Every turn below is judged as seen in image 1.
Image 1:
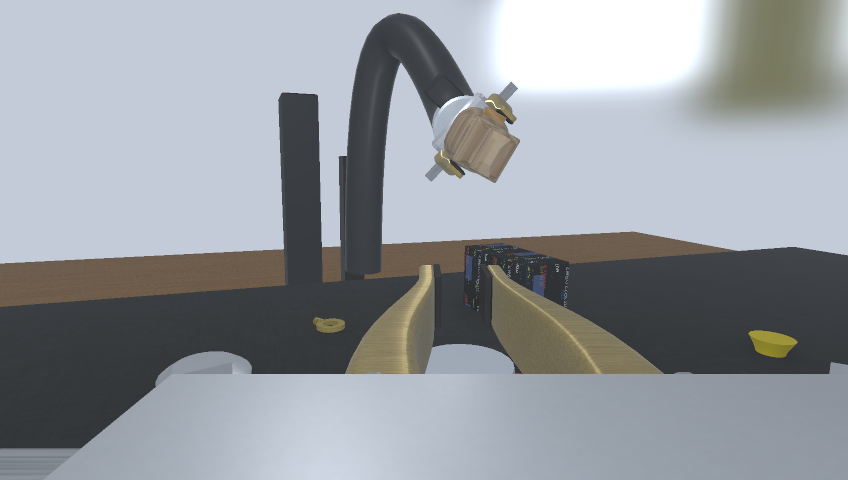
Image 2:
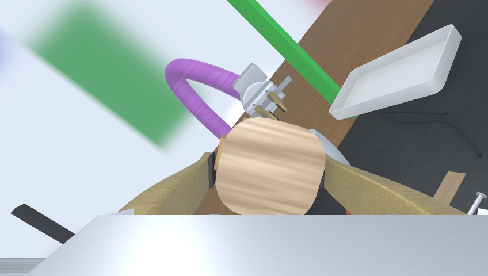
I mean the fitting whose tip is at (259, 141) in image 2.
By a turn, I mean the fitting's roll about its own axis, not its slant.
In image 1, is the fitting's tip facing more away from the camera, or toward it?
Toward
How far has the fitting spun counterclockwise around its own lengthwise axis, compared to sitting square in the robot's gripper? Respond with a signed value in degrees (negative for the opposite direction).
14
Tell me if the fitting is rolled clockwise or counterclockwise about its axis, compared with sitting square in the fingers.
Counterclockwise
